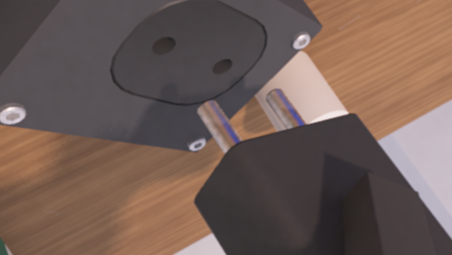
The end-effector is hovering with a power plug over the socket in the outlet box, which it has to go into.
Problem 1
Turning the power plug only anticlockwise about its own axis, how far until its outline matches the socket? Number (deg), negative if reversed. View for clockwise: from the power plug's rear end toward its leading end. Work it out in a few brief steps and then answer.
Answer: Across its leading end, its midline runs from [237, 105] to [245, 92]
Matched to the socket, that would run from [234, 105] to [247, 92]
So it's rolled about 20° anticlockwise
So: -20

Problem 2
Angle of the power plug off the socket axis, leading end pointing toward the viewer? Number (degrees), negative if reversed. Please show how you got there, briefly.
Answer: Leading end at [241, 99]
30 mm back along its center line: [319, 212]
If it were straight, that would be at [310, 212]
The difference has a component of 4.9 px away from the viewer
At about 1.55 px/mm, that's 4.9 / 1.55 = 3.2 mm
Its rear end leans asin(3.2 / 30) = 6° that way, so its leading end points toward the viewer
So: 6

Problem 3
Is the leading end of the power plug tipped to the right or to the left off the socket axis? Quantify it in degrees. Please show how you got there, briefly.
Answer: Leading end at [241, 99]
30 mm back along its center line: [319, 212]
If it were straight, that would be at [310, 212]
The difference has a component of 8.3 px to the right
At about 5.1 px/mm, that's 8.3 / 5.1 = 1.6 mm
Its rear end leans asin(1.6 / 30) = 3° that way, so its leading end points to the left
So: 3° left

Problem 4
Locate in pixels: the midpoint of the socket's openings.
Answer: [195, 57]

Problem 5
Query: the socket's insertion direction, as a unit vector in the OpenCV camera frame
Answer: [-0.51, -0.76, 0.39]

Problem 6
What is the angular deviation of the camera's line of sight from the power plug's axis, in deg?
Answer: 65

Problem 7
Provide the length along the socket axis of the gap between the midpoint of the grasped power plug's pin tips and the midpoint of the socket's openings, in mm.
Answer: 15.7

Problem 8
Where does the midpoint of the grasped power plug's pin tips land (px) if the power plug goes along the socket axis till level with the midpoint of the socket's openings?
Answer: [209, 47]
